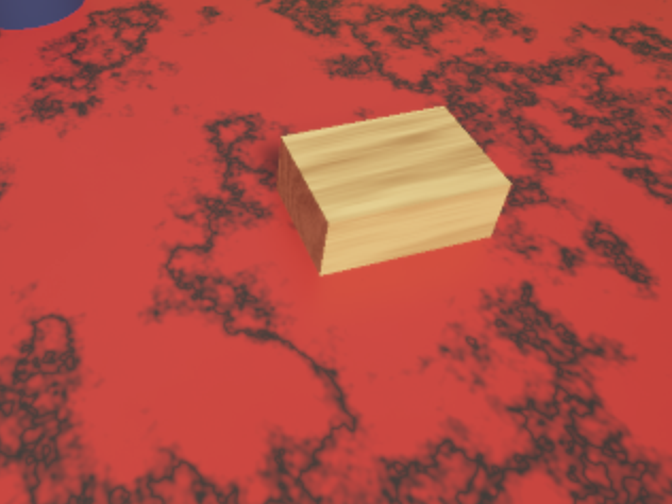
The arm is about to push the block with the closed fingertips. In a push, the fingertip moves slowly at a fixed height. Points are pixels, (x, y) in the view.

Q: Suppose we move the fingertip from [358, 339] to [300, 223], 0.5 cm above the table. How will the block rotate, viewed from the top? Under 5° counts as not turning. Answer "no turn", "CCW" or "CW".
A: CW
